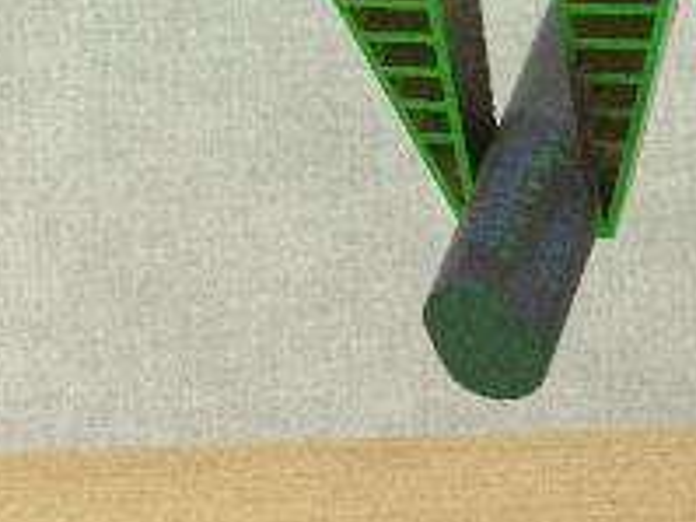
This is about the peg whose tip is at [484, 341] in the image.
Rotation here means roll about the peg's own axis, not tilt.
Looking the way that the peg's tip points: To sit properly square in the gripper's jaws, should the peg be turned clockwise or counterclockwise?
counterclockwise
